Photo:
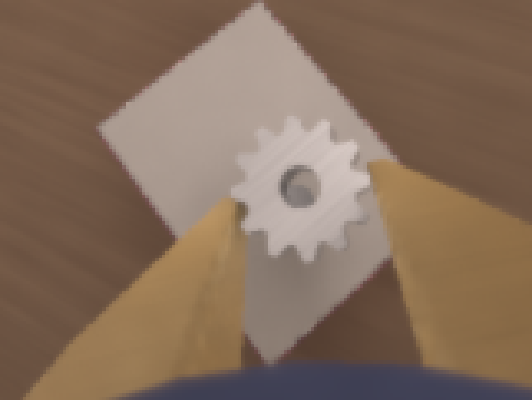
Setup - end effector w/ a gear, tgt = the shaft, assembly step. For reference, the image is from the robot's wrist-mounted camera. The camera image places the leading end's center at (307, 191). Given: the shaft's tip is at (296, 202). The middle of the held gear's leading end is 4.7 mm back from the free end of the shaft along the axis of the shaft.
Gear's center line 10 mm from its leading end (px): (302, 188)
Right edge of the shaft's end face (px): (314, 202)
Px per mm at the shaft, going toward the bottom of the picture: 5.0
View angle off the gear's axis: 6°
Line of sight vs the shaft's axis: 5°
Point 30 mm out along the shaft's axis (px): (303, 188)
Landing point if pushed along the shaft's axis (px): (305, 193)
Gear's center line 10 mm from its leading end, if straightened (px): (309, 186)
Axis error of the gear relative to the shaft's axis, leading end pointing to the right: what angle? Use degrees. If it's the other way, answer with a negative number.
8
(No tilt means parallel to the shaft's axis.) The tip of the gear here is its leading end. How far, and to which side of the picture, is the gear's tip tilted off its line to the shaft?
8° to the right
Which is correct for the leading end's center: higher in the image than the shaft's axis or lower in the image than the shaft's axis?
Higher
